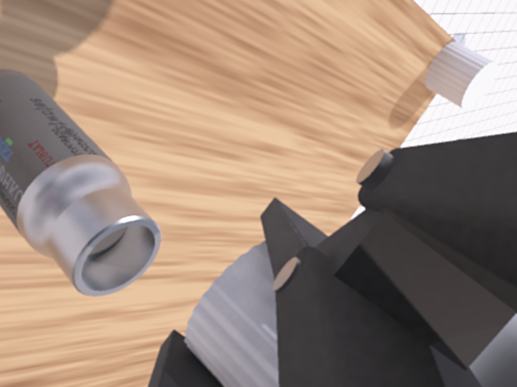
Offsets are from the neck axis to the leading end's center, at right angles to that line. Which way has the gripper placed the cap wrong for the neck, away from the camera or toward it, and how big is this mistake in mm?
Toward the camera, 7 mm.

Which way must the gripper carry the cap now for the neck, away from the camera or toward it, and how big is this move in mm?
Away from the camera, 7 mm.

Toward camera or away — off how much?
7 mm toward the camera.

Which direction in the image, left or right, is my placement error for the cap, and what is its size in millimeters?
Right, 16 mm

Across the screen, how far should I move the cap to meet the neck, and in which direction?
16 mm to the left

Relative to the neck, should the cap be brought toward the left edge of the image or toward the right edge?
It should be brought toward the left edge.

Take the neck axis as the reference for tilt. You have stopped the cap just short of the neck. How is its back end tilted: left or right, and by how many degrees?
Right, 2°

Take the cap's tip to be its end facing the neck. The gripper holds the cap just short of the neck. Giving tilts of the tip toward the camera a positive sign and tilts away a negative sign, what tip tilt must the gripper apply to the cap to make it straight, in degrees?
-4°
